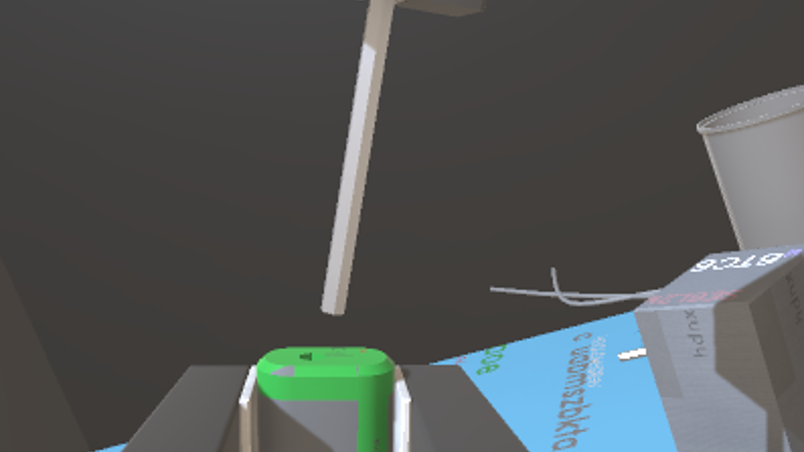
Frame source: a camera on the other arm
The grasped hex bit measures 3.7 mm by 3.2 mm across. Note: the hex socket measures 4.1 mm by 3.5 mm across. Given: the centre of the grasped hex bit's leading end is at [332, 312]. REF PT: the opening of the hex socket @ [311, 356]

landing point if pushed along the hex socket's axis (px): [332, 345]
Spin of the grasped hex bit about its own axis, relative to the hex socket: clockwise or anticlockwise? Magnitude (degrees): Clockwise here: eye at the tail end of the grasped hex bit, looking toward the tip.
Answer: Unclear from this view: probably between 11 degrees clockwise and 27 degrees anticlockwise. A closer look or another angle would help.
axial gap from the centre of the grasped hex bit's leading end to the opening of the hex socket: 0.0050 m
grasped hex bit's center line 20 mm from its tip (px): [354, 175]
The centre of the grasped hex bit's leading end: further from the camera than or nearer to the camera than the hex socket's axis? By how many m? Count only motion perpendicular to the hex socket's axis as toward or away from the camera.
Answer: 0.0059 m further
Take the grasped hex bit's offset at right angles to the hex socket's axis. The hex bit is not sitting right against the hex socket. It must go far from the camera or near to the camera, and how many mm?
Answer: Near to the camera, by 5.9 mm.
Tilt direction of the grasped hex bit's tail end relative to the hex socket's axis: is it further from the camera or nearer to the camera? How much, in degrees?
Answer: 1 degree nearer
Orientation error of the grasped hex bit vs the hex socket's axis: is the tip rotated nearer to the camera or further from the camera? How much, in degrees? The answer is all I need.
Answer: 1 degree further
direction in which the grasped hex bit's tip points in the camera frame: [-0.16, 0.96, 0.23]
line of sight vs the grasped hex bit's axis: 76 degrees
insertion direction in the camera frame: [-0.01, 0.98, 0.22]
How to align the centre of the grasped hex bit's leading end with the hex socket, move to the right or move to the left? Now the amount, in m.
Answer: 0.0029 m left
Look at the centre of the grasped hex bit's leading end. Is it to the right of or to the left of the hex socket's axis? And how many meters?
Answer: 0.0029 m right
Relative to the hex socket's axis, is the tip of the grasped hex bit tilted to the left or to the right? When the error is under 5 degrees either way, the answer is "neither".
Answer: left
